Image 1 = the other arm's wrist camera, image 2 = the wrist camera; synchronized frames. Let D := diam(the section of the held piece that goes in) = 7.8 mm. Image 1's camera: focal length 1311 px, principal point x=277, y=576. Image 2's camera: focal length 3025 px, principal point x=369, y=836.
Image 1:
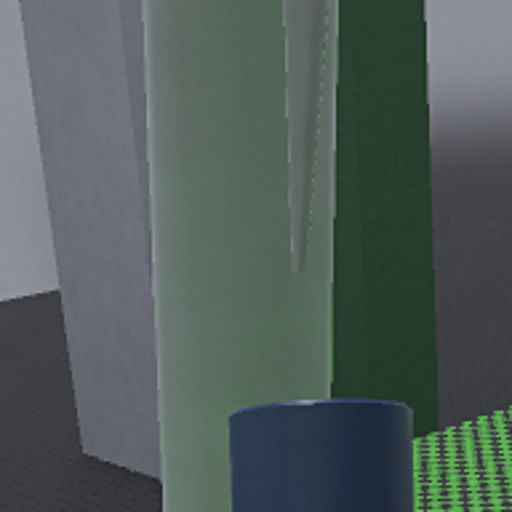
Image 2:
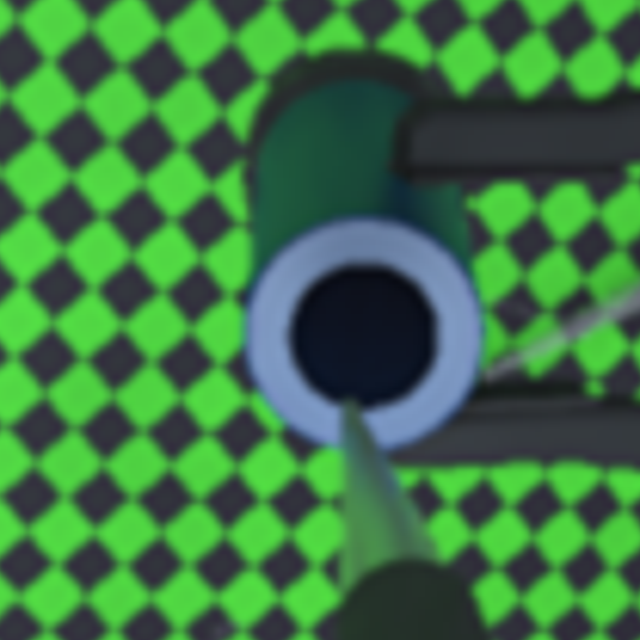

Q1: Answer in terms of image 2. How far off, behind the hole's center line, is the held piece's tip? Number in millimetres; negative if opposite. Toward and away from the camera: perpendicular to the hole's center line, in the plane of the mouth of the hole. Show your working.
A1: Image 2: tip at x=349, y=411, hole at x=364, y=337
Image 1: tip at x=299, y=272, hole at x=319, y=411
Let g be the gap along the axis, d the offset away from image 2's camera, and s the offset to the right in image 2
s ≈ -1.4 mm
In image 2 it looks 5.6 mm out along the axis: 0.27 g + 0.96 d + 0.01 s = 5.6
In image 1 it looks 15.1 mm out along the axis: 0.99 g + 0.01 d + 0.12 s = 15.1
Solving: g = 15.4 mm, d = 1.5 mm
Answer: 1.5
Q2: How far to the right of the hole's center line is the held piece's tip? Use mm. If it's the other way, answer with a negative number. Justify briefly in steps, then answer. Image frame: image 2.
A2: Tip at x=349, y=411, hole at x=364, y=337
Gap along the axis ≈ 15.3 mm
Pushed straight in, it lands at x=347, y=355
Its miss has a component of 17.2 px to the left
Scale that way ≈ 12.22 px/mm
Offset = 17.2 / 12.22 = 1.4 mm
Answer: -1.4
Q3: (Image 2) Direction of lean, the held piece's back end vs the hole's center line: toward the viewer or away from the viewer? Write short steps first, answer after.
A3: If it were straight, the held piece would be seen about 17° from end-on
It's seen about 14° from end-on
Its back end leans 17 - 14 = 3° toward the viewer, so its tip points away from the viewer
Answer: Toward
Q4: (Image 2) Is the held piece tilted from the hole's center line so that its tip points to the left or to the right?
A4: Left
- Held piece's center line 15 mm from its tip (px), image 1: x=302, y=133
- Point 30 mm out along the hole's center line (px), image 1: x=309, y=134
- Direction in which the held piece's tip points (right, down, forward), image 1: [-0.03, 1.00, 0.05]
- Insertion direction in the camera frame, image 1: [0.04, 1.00, 0.00]
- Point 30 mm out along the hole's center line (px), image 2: x=369, y=449
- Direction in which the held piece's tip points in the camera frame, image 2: [-0.07, -0.37, 0.93]
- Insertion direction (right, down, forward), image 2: [-0.01, -0.42, 0.91]
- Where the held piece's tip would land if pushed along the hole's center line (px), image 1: x=304, y=413
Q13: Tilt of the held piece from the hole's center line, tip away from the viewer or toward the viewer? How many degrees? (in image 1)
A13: Away, 3°
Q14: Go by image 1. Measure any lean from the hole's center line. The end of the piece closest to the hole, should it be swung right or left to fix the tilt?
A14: It should be swung right.
